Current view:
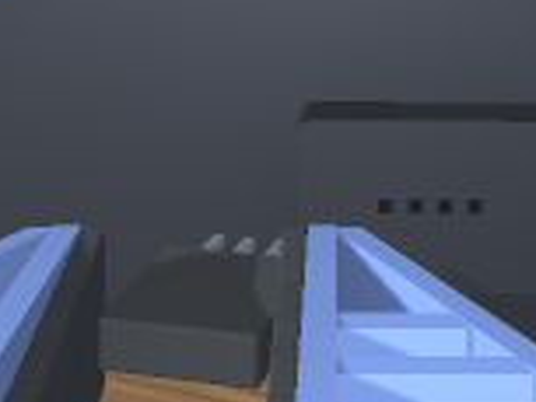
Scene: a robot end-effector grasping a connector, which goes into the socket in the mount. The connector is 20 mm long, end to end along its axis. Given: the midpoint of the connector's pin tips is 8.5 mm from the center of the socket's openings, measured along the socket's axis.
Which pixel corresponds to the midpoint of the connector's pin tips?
(265, 243)
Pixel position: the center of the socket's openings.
(430, 207)
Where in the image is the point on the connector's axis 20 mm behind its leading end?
(175, 354)
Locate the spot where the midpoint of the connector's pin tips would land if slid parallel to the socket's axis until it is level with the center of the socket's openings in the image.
(269, 204)
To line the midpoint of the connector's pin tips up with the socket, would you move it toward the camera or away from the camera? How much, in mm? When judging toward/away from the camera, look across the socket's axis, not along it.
away, 0.6 mm
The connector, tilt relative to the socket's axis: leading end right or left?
right
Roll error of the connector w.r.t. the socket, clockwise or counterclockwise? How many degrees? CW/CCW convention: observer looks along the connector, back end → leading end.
0°
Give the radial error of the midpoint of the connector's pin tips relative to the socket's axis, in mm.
13.5 mm
